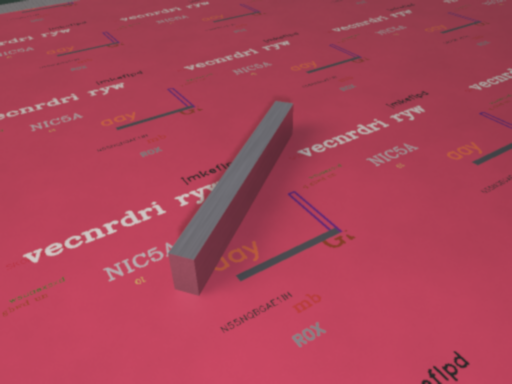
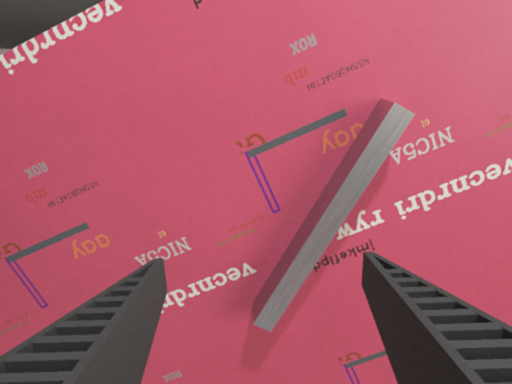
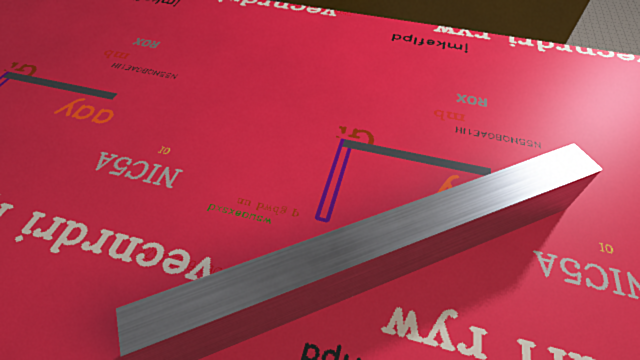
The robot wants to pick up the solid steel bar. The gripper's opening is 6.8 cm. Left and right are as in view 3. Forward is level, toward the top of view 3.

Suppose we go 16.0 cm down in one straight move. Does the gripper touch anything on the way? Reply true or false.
false
